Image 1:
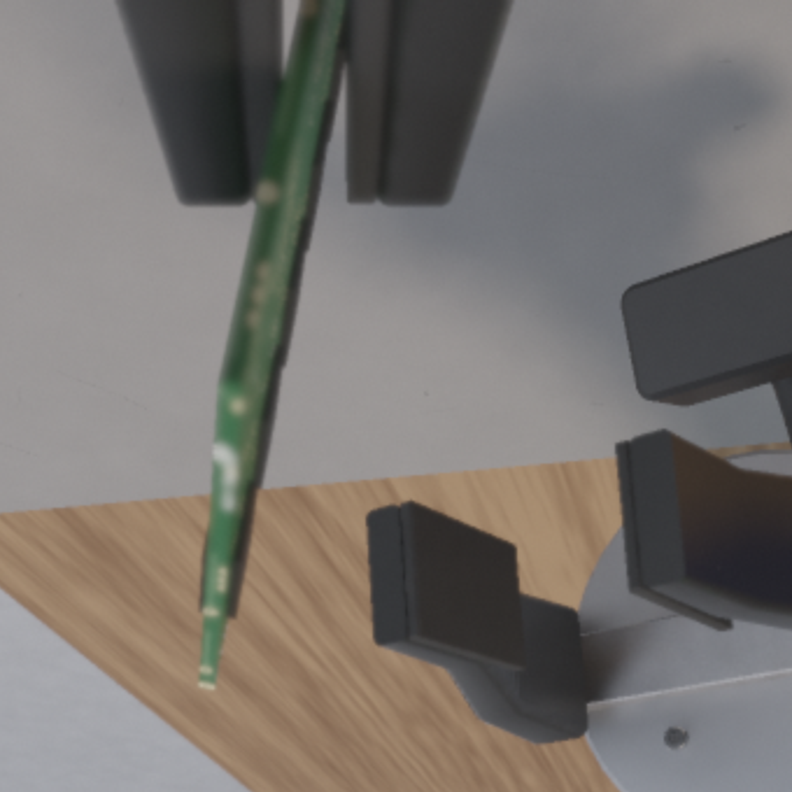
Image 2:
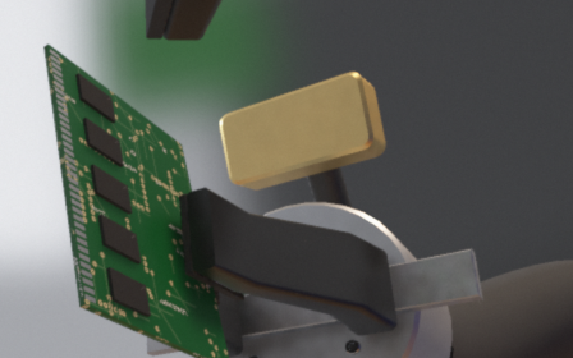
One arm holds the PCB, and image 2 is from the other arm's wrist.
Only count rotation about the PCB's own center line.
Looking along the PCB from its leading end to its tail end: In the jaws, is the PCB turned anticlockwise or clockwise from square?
Anticlockwise

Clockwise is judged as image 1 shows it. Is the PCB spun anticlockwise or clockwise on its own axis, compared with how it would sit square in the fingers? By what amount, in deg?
10° clockwise
